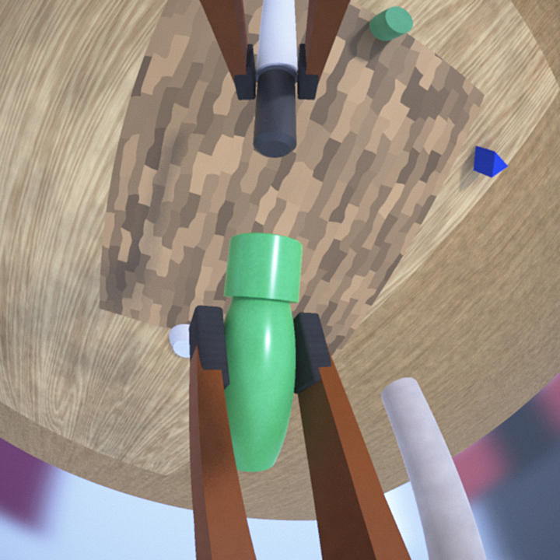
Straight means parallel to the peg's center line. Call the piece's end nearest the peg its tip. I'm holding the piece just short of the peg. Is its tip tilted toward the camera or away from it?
Toward the camera.
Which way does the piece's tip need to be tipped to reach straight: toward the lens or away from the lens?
Away from the lens, by 2°.
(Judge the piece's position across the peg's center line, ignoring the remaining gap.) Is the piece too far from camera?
No
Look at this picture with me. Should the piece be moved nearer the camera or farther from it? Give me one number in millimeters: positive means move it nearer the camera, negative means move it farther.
-3.3 mm
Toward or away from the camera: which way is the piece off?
Toward the camera
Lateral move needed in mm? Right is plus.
1.8 mm
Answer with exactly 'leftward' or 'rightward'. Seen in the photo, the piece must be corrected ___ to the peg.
rightward
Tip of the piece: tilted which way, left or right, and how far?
4° to the right
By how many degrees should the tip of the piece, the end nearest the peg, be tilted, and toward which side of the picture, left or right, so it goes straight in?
4° to the left
